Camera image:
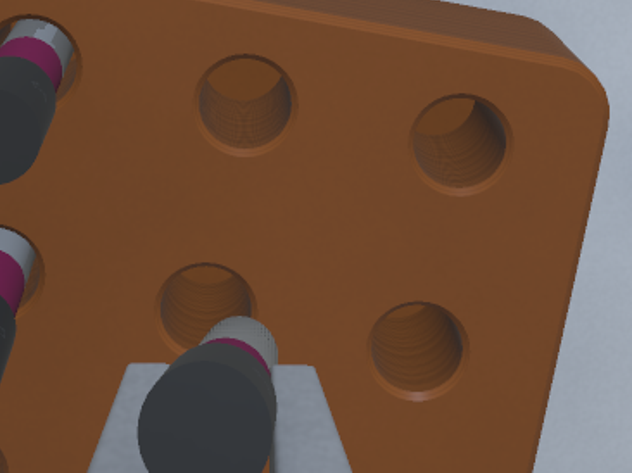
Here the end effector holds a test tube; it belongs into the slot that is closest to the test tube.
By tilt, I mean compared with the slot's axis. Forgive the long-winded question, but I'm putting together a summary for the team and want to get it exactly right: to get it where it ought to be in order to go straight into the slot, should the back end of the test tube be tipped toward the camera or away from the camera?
Away
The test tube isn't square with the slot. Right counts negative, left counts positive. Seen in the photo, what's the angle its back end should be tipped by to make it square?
-4°
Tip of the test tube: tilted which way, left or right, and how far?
4° to the right
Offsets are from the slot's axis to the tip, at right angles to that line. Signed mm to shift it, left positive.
4.1 mm
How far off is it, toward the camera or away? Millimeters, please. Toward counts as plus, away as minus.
+3.8 mm
